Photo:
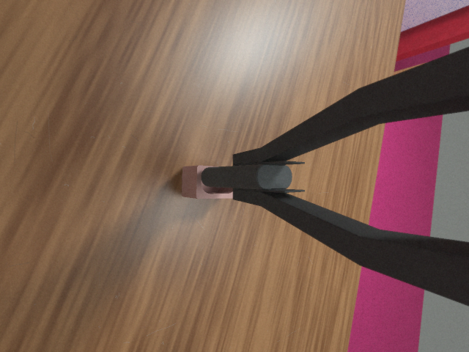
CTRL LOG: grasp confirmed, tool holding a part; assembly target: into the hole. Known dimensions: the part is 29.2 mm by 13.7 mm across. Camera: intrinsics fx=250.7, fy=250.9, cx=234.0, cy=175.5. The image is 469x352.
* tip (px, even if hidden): (218, 176)
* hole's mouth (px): (219, 182)
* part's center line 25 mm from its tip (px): (240, 176)
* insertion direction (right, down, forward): [-0.63, 0.00, 0.78]
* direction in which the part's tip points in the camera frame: [-0.63, 0.00, 0.78]
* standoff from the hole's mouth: 2 mm
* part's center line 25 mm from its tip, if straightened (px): (240, 176)
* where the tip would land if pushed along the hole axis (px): (216, 176)
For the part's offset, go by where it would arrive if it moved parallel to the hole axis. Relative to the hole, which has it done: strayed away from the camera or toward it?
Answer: toward
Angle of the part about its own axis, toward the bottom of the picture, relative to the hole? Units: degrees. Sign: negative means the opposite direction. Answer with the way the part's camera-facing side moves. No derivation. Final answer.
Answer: 2
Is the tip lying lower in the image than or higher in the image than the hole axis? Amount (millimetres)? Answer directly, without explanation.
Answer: 4 mm higher
